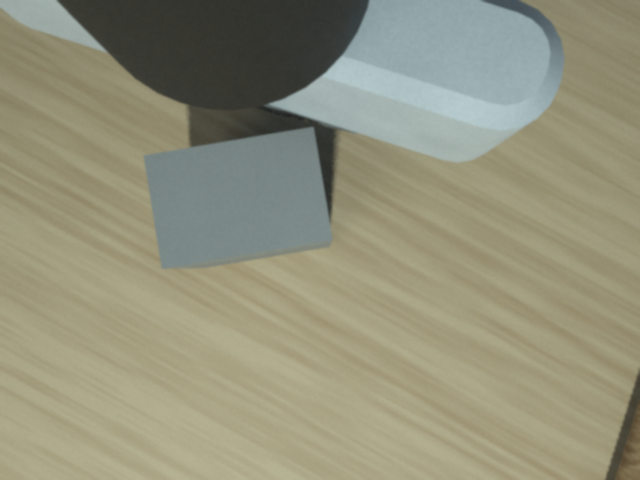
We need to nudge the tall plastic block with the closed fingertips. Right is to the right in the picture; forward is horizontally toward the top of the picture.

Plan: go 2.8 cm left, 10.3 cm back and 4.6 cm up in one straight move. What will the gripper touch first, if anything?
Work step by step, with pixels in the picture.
Path of the gripper's tip: (270, 106) to (169, 410)
Height above the table: 1.4 cm to 5.9 cm
After 0.3 cm, a finger hits the tall plastic block at (313, 128).
Answer: The tall plastic block
